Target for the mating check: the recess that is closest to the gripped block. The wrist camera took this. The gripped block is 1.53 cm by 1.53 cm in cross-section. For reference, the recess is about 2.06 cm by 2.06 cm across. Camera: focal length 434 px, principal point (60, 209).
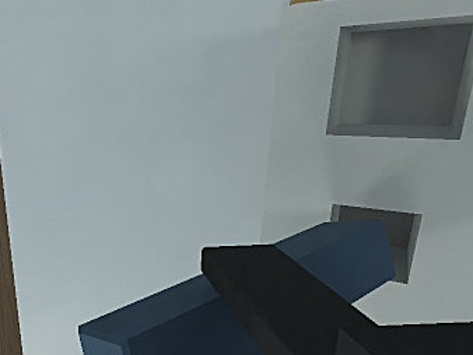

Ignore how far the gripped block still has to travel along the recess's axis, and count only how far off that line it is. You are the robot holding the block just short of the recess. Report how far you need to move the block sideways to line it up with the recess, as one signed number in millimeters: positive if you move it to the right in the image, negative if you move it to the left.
+1.9 mm
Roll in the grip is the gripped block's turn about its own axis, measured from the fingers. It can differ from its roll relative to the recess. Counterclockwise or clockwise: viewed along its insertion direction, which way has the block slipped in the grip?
It has slipped counterclockwise in the grip.
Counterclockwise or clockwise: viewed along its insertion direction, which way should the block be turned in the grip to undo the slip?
It should be turned clockwise in the grip.
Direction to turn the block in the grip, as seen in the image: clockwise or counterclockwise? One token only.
clockwise
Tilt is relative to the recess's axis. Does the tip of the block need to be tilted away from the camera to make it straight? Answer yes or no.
yes
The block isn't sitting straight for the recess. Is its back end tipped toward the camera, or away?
Away
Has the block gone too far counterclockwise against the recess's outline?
Yes
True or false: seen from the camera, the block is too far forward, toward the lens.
True
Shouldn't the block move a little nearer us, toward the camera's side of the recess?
No
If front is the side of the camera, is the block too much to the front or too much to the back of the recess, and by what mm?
Too much to the front, 1.2 mm.
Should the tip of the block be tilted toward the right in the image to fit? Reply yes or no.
no
